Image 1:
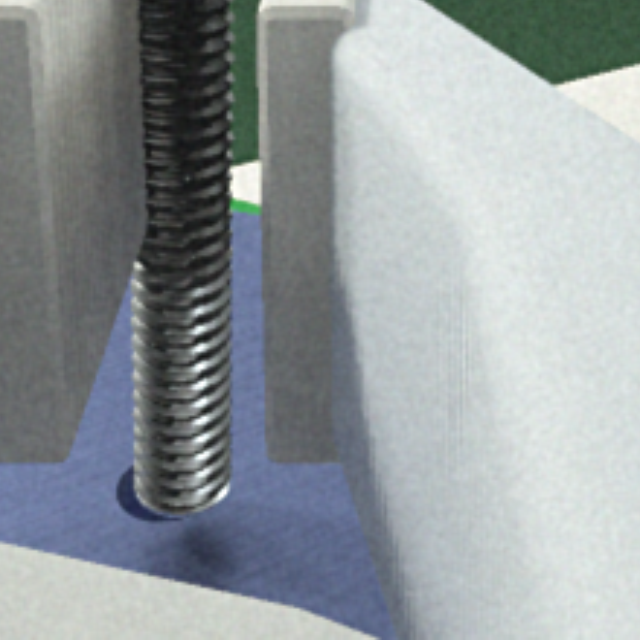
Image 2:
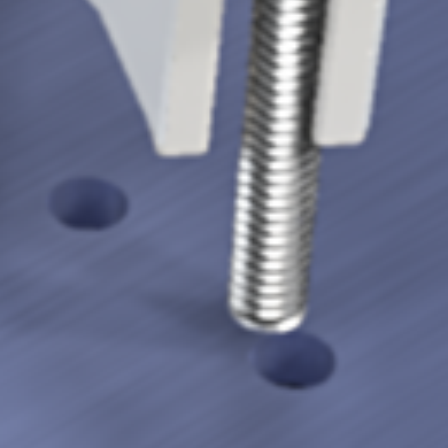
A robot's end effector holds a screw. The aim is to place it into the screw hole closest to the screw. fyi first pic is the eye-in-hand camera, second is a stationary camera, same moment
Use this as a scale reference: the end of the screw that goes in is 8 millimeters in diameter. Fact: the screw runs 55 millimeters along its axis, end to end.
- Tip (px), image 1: (183, 486)
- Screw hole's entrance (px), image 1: (166, 486)
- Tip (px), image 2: (267, 307)
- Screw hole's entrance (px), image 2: (293, 359)
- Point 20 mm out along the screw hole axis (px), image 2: (311, 206)
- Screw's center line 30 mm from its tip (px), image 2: (287, 72)
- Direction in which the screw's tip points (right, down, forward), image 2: [-0.03, 0.78, 0.63]
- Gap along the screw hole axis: 3.4 mm
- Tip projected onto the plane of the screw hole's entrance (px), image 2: (264, 333)
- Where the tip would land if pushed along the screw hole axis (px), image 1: (184, 521)
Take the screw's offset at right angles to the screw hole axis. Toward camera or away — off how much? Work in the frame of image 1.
4.4 mm toward the camera.
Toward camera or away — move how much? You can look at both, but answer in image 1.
4.4 mm away from the camera.
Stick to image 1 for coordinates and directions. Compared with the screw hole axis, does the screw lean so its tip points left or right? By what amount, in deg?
Left, 1°
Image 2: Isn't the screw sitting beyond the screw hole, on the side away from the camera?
Yes
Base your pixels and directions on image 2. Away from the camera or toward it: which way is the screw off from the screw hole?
away
